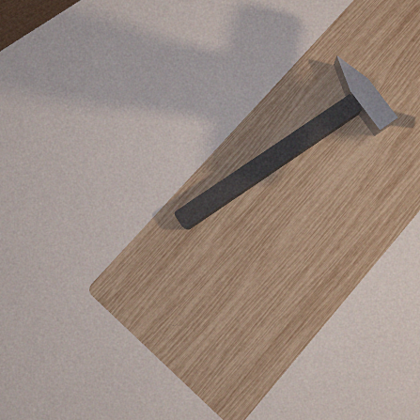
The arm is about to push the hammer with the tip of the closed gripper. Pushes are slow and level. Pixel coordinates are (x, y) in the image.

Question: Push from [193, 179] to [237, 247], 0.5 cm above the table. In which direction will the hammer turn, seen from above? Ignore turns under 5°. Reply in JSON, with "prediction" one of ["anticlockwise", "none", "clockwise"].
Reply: {"prediction": "anticlockwise"}
